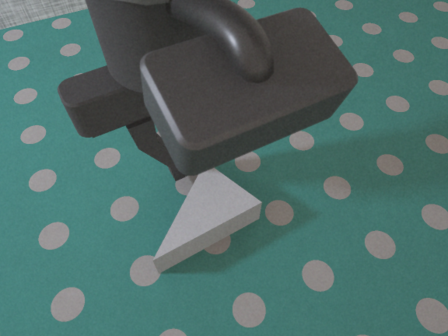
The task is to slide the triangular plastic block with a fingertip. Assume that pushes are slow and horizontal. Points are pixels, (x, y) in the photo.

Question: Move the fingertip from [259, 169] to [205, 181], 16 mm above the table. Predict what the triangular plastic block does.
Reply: It slides, and turns counterclockwise by about 30° (seen from above).
